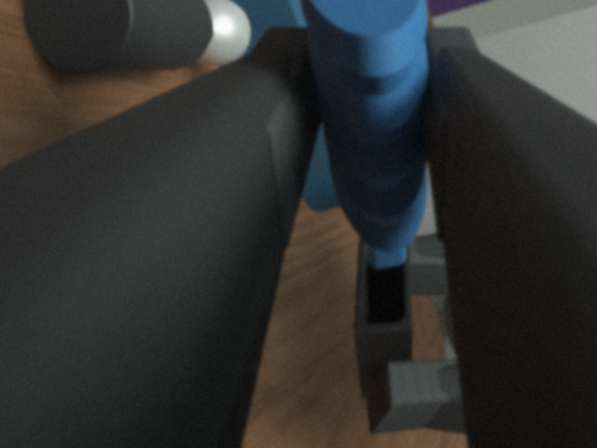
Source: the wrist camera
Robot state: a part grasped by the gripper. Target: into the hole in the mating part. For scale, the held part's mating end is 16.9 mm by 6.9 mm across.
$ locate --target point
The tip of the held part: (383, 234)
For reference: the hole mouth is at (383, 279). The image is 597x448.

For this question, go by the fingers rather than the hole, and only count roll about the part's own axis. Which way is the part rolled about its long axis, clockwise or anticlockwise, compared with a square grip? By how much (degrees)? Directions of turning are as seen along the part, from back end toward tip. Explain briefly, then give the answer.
Across its tip, its midline runs from (368, 237) to (398, 231)
Square in the fingers, that would run from (368, 235) to (398, 233)
So it's rolled about 8° anticlockwise
Answer: 8° anticlockwise
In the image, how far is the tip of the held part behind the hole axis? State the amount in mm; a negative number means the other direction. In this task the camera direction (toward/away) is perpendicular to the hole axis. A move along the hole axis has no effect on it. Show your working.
Tip at (383, 234), hole at (383, 279)
Gap along the axis ≈ 8.9 mm
Pushed straight in, it lands at (384, 259)
Its miss has a component of 19.4 px away from the viewer
Scale that way ≈ 4.27 px/mm
Offset = 19.4 / 4.27 = 4.5 mm
Answer: +4.5
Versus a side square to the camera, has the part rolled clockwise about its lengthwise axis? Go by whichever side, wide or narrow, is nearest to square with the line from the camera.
No
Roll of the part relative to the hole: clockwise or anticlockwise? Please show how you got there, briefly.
Across its tip, its midline runs from (368, 237) to (398, 231)
Matched to the hole, that would run from (368, 235) to (398, 233)
So it's rolled about 8° anticlockwise
Answer: Anticlockwise
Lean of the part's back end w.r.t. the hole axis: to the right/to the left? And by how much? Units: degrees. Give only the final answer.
2° left
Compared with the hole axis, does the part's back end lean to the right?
No
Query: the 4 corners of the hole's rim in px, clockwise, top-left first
(363, 241), (403, 239), (406, 322), (360, 325)
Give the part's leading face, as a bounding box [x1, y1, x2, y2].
[364, 202, 404, 269]
